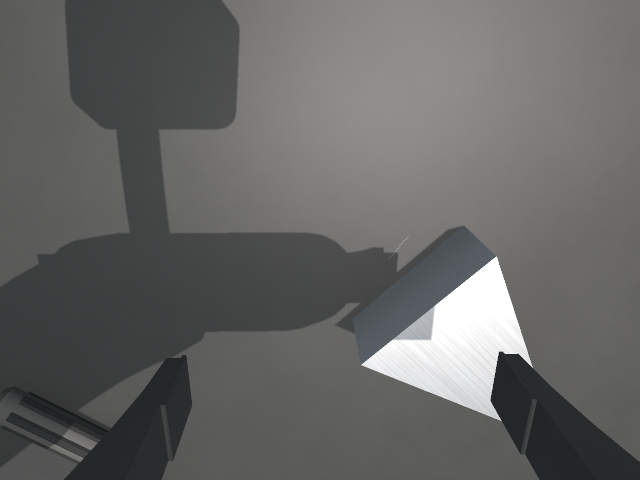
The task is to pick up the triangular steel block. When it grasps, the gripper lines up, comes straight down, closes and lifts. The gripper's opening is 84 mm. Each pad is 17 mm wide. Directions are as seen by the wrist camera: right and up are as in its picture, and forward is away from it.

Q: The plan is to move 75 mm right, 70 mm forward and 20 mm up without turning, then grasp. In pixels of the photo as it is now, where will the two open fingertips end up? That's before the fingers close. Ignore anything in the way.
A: (411, 281) and (601, 280)

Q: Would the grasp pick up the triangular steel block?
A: No

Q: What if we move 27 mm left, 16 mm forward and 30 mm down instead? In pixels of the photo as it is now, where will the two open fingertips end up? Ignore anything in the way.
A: (116, 459) and (386, 454)

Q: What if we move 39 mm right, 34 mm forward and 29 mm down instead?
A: (329, 432) and (564, 428)
